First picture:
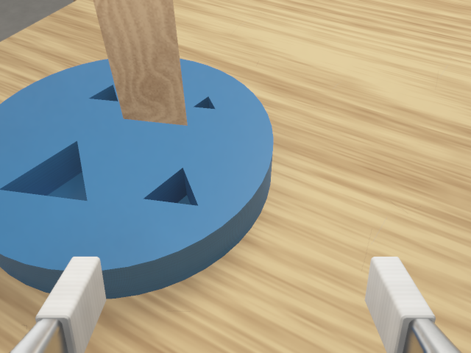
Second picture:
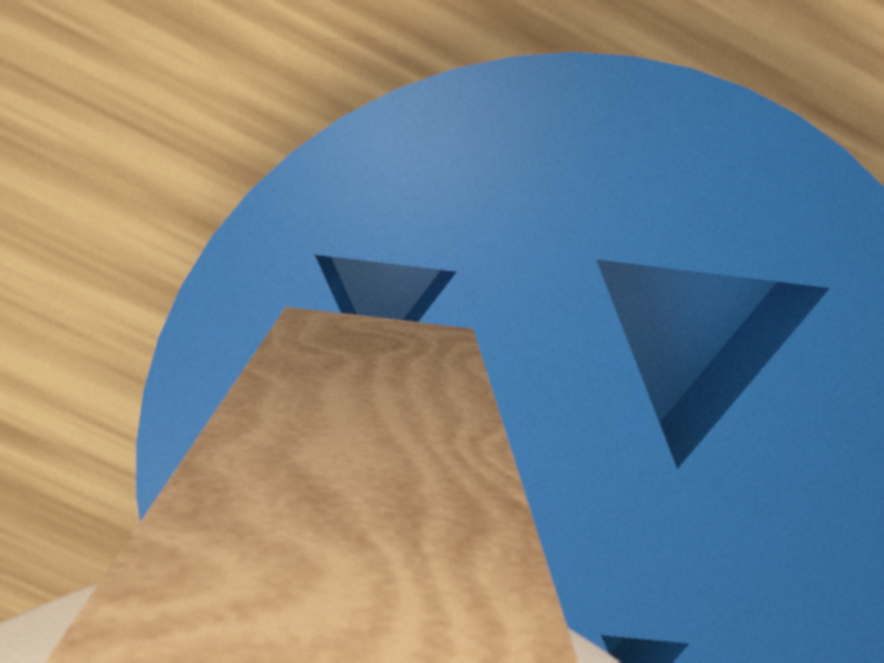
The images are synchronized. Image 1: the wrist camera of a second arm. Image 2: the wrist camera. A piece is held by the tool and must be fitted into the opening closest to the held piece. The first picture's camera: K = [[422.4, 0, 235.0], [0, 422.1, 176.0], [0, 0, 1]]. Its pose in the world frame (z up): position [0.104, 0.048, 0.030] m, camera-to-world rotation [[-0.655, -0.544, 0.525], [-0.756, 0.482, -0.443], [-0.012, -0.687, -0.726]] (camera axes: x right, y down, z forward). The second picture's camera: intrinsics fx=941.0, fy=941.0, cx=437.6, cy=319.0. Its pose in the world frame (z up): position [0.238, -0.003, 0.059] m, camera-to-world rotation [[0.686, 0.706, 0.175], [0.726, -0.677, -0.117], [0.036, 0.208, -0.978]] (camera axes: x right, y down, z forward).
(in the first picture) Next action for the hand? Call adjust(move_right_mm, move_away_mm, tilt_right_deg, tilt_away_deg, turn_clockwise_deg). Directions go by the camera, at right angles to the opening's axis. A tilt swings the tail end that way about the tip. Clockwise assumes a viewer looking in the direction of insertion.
adjust(0.0, -0.1, 0, 0, 0)
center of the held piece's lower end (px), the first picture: [160, 110]
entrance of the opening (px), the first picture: [174, 190]
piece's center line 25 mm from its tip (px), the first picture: [153, 69]
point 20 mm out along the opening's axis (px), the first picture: [170, 168]
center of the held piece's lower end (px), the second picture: [373, 369]
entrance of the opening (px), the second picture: [381, 303]
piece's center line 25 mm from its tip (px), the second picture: [368, 410]
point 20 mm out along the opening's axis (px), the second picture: [379, 320]
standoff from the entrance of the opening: 64 mm
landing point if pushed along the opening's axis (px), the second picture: [381, 303]
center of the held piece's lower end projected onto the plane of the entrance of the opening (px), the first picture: [174, 190]
